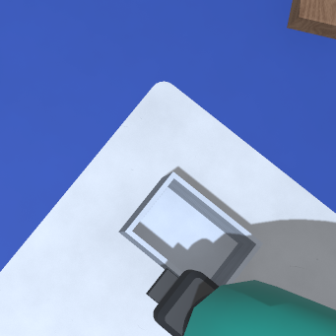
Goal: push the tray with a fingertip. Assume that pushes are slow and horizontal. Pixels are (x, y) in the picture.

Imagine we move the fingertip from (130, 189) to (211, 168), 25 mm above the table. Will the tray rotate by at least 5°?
Yes.
